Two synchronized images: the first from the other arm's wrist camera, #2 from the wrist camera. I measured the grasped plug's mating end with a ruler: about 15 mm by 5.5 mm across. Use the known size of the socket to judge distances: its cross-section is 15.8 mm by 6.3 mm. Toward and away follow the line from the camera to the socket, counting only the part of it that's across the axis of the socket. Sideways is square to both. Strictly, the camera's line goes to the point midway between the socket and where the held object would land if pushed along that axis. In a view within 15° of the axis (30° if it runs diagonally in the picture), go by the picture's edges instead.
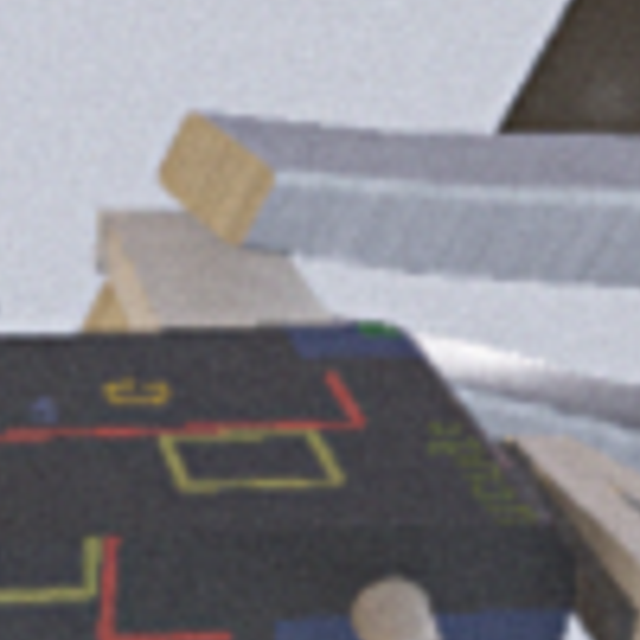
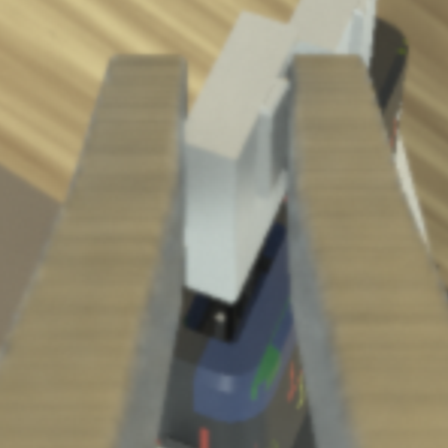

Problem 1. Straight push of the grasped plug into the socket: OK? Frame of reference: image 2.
Yes. It's lined up and straight, so push it straight in.
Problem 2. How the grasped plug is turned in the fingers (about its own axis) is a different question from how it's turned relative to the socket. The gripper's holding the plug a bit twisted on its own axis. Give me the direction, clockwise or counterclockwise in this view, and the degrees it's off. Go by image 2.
Clockwise, 21.9°
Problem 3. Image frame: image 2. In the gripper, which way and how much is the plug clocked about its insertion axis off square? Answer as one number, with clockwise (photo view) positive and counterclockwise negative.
21.9°
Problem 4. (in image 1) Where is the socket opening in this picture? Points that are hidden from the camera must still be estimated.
(266, 393)
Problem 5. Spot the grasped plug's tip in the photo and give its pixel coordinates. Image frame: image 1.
(245, 353)
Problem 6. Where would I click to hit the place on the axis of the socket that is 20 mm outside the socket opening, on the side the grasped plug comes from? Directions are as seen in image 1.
(212, 298)
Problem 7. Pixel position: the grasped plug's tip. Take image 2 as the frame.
(236, 237)
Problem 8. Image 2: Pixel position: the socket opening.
(236, 275)
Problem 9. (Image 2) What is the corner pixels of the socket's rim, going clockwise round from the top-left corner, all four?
(236, 208), (289, 226), (235, 346), (180, 326)
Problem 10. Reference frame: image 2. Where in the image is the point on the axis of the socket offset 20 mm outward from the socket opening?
(239, 170)
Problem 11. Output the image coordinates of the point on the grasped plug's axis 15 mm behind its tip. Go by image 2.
(238, 155)
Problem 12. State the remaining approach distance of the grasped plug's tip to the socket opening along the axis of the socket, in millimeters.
7.9 mm
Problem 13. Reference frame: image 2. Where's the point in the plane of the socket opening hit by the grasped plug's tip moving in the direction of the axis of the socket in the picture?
(235, 276)
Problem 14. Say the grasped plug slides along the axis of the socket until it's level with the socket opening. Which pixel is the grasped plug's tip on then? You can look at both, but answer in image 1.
(267, 393)
